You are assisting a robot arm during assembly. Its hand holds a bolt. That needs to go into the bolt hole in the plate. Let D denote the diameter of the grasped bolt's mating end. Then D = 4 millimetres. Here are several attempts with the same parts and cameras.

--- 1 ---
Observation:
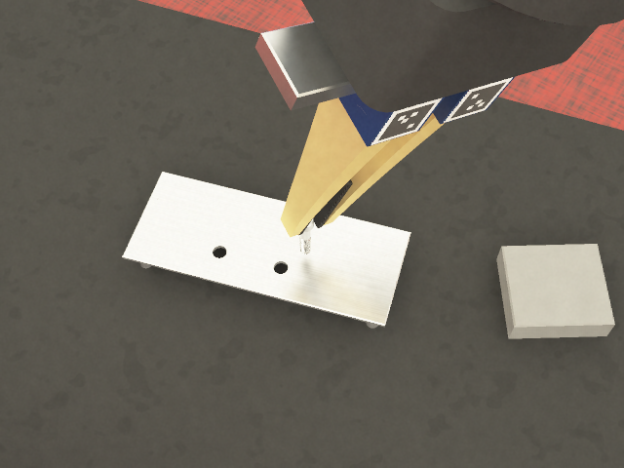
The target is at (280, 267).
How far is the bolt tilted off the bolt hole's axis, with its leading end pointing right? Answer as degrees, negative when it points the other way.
-1

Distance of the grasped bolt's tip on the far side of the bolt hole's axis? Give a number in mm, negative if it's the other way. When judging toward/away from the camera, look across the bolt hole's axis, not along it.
+4.0

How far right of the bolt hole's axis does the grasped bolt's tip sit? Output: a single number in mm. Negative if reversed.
+9.6

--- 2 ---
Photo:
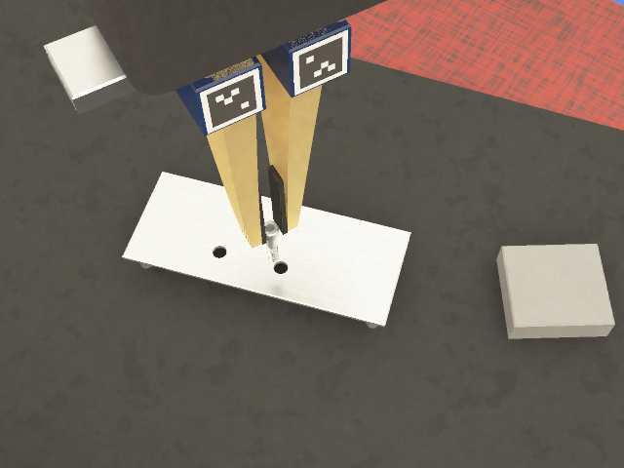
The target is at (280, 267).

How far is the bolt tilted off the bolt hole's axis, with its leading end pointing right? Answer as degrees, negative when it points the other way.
0

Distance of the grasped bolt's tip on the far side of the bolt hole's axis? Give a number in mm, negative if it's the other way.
-1.8

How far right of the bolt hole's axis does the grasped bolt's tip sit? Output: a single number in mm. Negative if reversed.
-2.3

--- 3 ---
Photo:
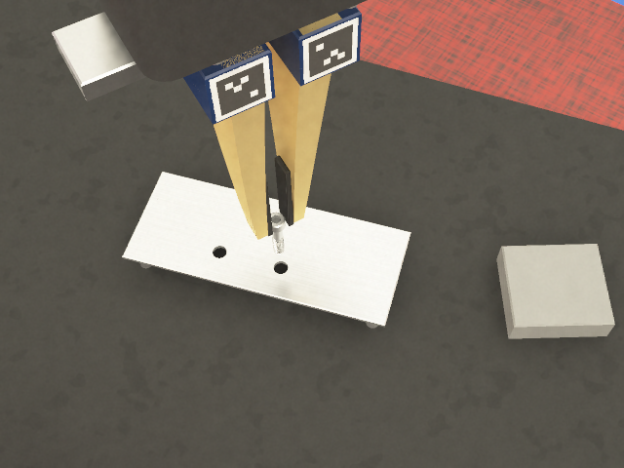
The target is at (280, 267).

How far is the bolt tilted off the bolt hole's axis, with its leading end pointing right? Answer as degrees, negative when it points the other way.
0

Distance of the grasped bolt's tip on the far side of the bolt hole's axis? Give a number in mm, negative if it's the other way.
0.0

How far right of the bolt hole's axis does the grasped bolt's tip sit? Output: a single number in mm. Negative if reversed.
0.0

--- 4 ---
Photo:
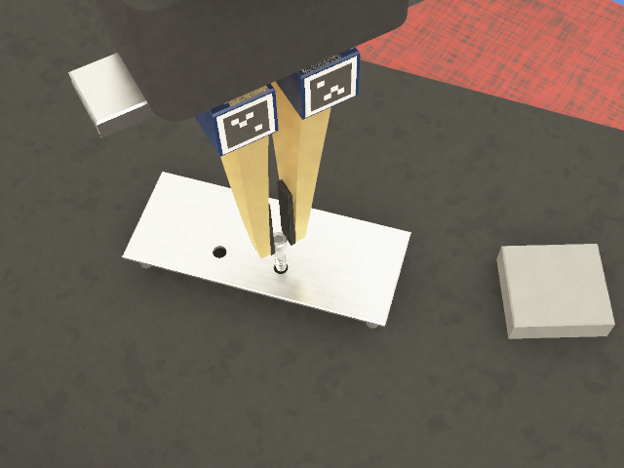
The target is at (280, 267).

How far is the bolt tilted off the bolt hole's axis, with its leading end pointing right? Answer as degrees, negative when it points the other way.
0

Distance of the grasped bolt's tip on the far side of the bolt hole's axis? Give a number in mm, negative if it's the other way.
+0.2

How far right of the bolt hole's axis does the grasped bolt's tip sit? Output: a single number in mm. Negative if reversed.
+0.1

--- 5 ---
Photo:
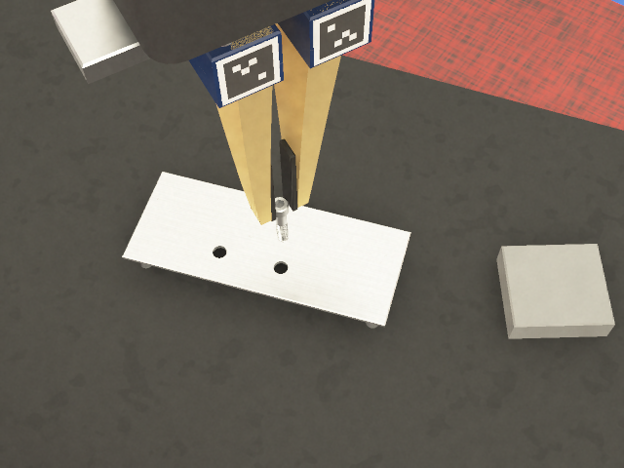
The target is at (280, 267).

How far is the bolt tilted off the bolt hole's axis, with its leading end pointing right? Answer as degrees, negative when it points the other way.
+1

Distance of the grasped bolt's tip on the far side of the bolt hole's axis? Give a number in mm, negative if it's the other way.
-0.4

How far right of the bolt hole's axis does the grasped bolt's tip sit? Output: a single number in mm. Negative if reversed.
+1.8

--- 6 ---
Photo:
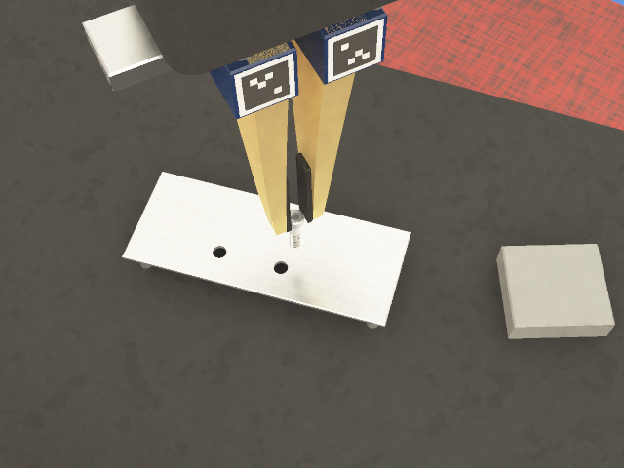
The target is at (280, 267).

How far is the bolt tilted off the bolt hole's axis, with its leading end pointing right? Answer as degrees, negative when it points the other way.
-2

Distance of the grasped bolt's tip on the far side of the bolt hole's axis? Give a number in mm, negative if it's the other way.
+2.7

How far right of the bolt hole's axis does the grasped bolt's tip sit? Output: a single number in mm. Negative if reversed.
+5.8

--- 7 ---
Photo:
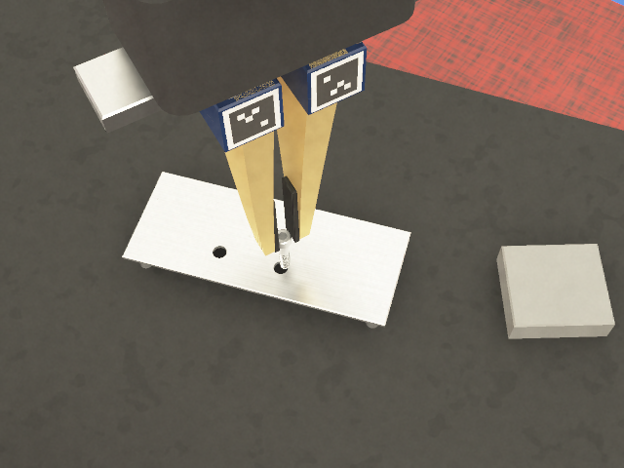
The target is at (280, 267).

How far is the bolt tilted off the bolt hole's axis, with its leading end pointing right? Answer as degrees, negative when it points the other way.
0

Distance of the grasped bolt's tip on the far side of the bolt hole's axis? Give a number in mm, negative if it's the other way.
+0.2

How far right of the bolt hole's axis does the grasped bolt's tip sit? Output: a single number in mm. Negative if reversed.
+1.7

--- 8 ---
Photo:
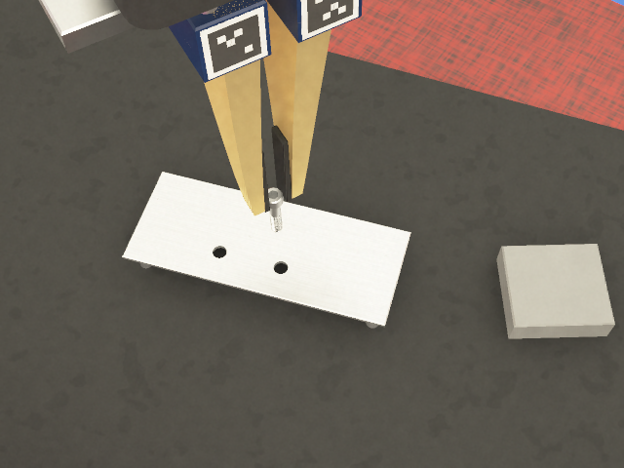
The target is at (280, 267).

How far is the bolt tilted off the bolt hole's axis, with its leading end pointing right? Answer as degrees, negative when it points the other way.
0

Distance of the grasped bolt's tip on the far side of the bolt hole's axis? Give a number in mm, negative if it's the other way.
0.0

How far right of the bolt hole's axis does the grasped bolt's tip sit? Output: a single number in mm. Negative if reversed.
0.0
